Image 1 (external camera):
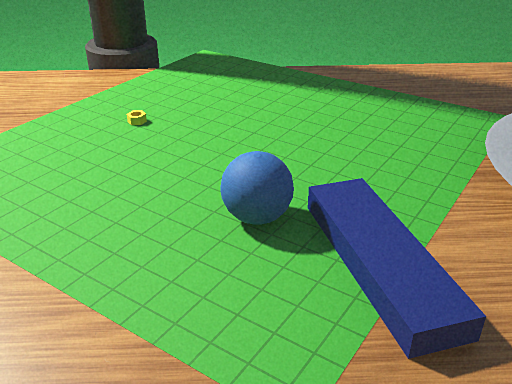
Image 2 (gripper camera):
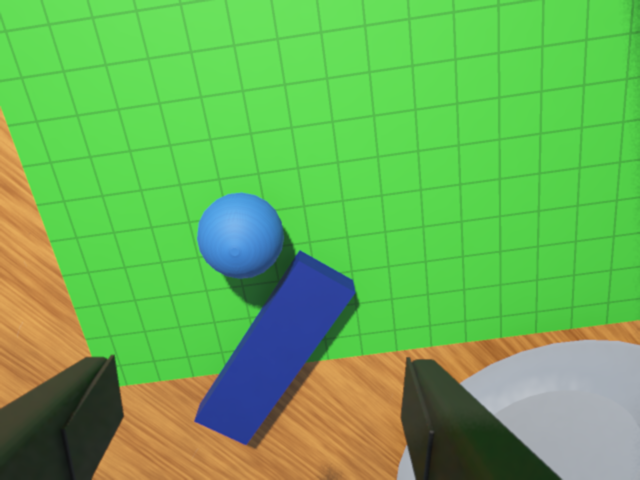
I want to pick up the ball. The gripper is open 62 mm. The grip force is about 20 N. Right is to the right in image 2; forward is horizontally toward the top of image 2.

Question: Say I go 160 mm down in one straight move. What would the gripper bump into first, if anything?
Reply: Nothing
